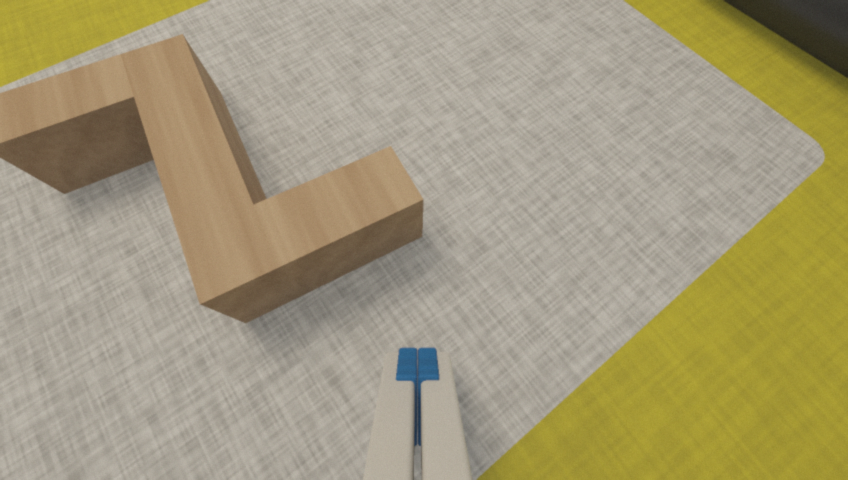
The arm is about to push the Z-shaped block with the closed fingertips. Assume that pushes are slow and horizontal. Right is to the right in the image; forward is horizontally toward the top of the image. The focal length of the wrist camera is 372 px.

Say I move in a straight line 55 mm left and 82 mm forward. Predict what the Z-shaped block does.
It slides, and turns counterclockwise by about 15° (seen from above).

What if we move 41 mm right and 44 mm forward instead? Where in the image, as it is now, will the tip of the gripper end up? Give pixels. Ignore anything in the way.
(519, 261)

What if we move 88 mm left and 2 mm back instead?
(167, 384)

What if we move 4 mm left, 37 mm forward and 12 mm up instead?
(408, 268)
